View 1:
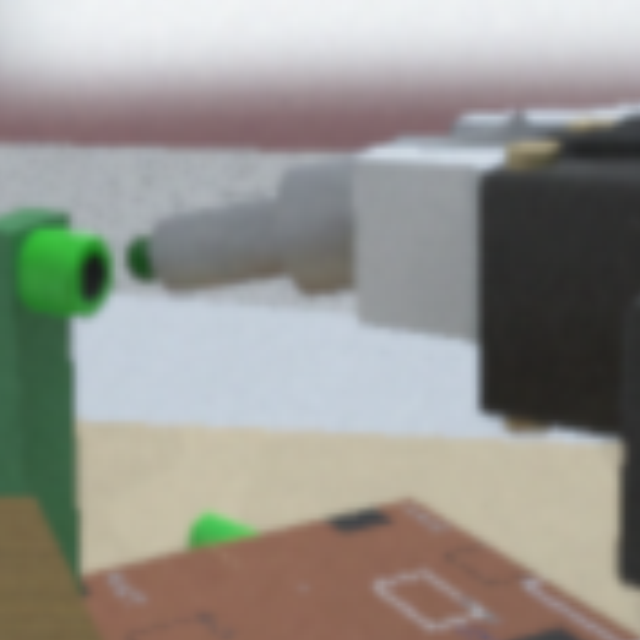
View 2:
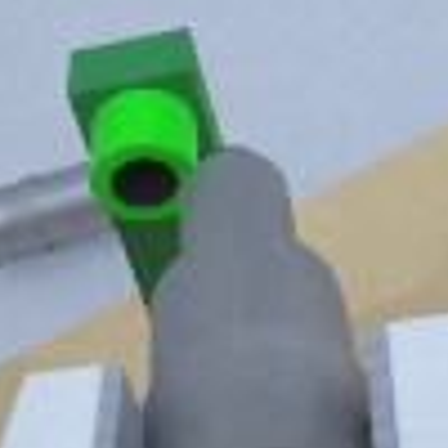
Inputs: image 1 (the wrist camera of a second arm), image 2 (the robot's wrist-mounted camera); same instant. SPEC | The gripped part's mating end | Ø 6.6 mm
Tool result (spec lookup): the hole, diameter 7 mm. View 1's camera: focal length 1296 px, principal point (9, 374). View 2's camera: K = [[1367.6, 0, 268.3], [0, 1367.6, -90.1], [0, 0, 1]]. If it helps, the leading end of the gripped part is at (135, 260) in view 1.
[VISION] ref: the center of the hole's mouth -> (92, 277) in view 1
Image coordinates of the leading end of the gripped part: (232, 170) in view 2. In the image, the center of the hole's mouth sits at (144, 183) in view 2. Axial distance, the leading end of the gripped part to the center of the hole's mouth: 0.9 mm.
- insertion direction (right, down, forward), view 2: [-0.08, -0.54, 0.84]
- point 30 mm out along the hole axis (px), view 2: (144, 439)
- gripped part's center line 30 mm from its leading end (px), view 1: (343, 225)
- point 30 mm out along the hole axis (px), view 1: (304, 308)
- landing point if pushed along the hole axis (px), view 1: (130, 260)
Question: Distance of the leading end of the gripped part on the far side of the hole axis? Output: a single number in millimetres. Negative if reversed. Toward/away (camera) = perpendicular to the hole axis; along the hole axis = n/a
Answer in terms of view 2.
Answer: -2
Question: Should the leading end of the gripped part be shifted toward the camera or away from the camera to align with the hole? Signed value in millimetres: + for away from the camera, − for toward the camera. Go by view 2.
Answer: 2
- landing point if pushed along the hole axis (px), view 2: (231, 164)
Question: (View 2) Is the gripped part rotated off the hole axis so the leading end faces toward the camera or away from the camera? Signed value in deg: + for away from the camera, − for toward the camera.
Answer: 15
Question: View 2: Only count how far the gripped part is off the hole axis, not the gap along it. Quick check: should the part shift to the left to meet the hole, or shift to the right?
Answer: It should shift to the left.
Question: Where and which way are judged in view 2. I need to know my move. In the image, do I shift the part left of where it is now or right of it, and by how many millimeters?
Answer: Left of it, 9 mm
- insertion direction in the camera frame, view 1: [-0.79, -0.17, 0.59]
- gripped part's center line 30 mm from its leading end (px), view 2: (251, 354)
